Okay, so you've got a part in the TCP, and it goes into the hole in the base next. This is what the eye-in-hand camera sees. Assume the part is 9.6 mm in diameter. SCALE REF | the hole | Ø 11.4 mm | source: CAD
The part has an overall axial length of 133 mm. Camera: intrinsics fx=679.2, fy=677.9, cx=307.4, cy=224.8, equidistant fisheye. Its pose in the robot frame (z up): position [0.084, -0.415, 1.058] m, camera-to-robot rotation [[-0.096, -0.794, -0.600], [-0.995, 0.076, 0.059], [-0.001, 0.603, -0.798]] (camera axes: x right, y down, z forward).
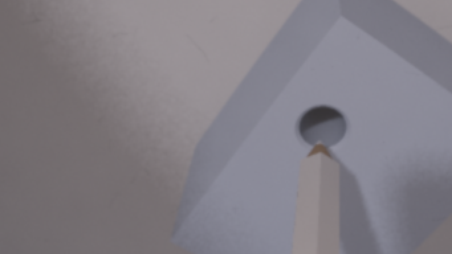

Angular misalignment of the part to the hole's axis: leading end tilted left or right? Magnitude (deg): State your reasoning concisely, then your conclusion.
Leading end at (319, 142)
30 mm back along its center line: (316, 217)
If it were straight, that would be at (321, 219)
The difference has a component of 5.4 px left
At about 5.12 px/mm, that's 5.4 / 5.12 = 1.1 mm
Its rear end leans asin(1.1 / 30) = 2° that way, so its leading end points right
Answer: right, 2°
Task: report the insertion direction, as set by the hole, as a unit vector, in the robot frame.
[0.00, 0.00, -1.00]
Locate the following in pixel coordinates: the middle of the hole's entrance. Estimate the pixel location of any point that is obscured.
(322, 129)
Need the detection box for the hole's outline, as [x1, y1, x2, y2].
[299, 108, 346, 150]
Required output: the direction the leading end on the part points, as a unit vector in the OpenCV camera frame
[0.04, -0.59, 0.81]
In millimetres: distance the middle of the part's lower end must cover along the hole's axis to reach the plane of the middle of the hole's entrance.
5.5 mm
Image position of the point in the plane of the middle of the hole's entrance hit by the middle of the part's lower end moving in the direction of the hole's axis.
(319, 131)
